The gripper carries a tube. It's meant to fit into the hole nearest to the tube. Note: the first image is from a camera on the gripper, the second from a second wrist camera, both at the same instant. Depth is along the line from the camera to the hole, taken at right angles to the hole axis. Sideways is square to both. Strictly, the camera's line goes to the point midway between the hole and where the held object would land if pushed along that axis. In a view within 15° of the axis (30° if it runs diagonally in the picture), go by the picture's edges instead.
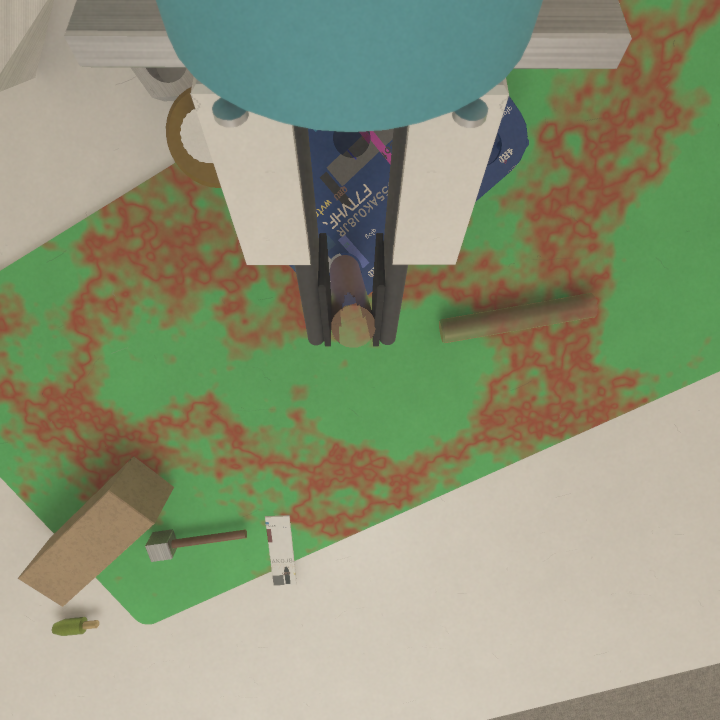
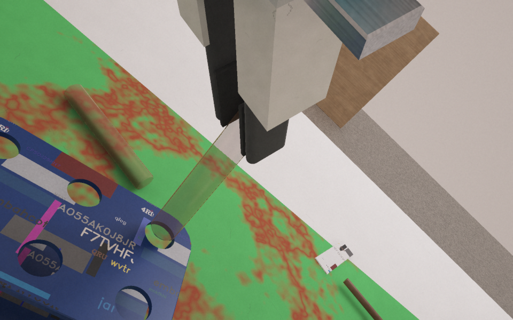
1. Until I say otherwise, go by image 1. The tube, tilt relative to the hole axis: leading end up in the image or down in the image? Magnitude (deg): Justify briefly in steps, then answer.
Leading end at x=344, y=269
50 mm back along its center line: x=348, y=296
If it were straight, that would be at x=343, y=295
The difference has a component of 1.4 px down in the image
At about 2.56 px/mm, that's 1.4 / 2.56 = 0.5 mm
Its back end leans asin(0.5 / 50) = 1° that way, so its leading end points up in the image
Answer: Up, 1°
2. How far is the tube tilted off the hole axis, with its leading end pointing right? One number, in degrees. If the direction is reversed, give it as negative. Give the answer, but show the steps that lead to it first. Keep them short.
Leading end at x=344, y=269
50 mm back along its center line: x=348, y=296
If it were straight, that would be at x=343, y=295
The difference has a component of 5.6 px right
At about 2.62 px/mm, that's 5.6 / 2.62 = 2.1 mm
Its back end leans asin(2.1 / 50) = 2° that way, so its leading end points left
Answer: -2
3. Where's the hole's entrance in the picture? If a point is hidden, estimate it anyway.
x=344, y=269
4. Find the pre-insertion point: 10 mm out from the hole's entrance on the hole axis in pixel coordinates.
x=344, y=274
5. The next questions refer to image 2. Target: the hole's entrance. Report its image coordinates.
x=160, y=234
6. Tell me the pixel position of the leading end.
x=162, y=230
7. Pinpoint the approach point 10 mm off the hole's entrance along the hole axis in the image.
x=170, y=223
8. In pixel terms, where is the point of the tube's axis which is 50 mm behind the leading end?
x=217, y=162
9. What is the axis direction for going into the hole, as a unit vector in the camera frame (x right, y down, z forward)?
[-0.60, 0.64, 0.48]
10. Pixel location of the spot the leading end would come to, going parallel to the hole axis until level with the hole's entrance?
x=158, y=235
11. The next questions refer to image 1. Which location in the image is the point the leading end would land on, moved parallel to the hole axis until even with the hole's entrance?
x=344, y=267
